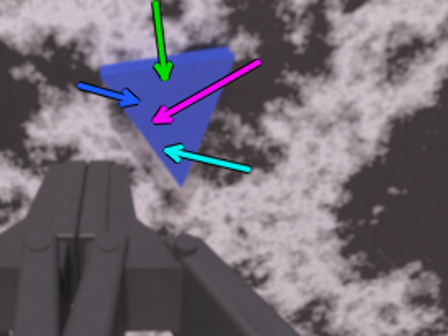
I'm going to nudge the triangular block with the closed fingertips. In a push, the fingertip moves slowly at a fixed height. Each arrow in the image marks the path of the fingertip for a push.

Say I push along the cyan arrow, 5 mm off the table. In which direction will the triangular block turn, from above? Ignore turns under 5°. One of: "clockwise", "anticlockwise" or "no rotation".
clockwise

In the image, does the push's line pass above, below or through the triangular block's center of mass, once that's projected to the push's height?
Below it

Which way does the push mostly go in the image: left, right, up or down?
left
